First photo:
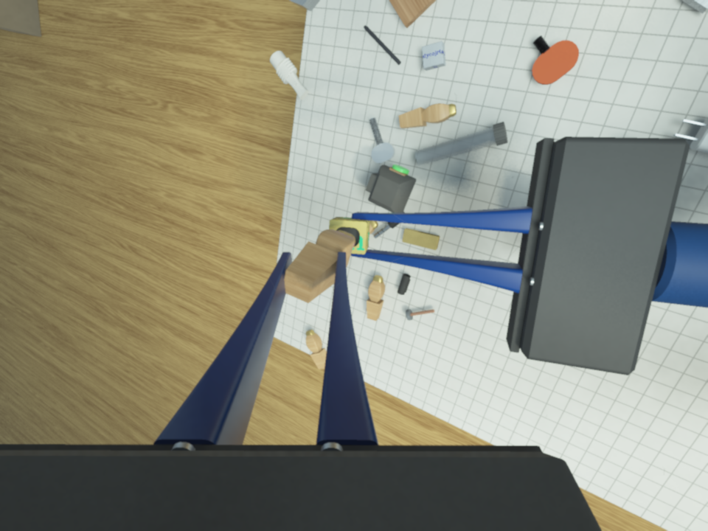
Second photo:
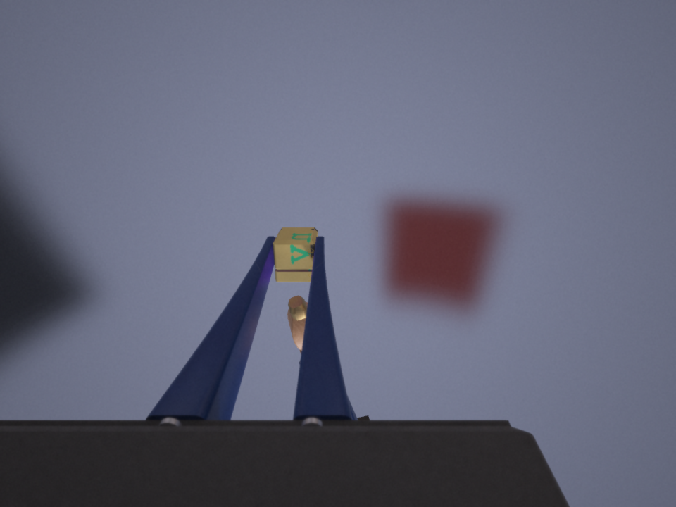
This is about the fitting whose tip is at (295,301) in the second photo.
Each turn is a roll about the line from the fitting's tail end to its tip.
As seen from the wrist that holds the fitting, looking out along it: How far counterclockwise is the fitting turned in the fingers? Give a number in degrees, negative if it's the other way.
-16

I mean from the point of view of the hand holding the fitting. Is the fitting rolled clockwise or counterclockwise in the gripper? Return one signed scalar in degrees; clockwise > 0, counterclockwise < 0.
16
